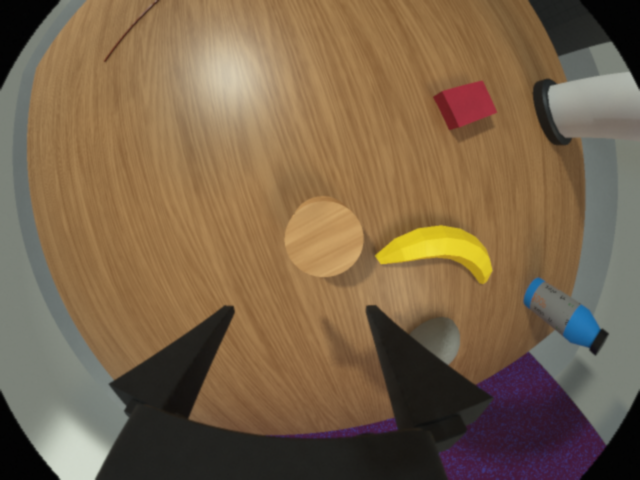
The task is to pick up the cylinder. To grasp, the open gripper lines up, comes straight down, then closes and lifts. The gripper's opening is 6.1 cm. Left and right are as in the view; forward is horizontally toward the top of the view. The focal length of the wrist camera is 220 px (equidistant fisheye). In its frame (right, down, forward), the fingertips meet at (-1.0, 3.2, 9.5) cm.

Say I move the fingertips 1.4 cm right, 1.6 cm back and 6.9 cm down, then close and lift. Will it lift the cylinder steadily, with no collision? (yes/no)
no

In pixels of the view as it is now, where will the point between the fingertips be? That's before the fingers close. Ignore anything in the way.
(325, 276)

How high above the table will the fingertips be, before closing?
2.2 cm

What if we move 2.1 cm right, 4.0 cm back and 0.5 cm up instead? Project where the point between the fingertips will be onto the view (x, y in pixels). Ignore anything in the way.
(340, 374)

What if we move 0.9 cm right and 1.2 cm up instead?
(318, 327)

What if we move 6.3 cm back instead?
(304, 390)

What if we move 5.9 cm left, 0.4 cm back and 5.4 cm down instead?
(223, 268)

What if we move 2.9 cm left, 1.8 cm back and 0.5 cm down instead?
(246, 330)

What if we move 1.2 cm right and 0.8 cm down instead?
(323, 301)

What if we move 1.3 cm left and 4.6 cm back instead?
(280, 373)

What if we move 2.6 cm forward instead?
(295, 256)
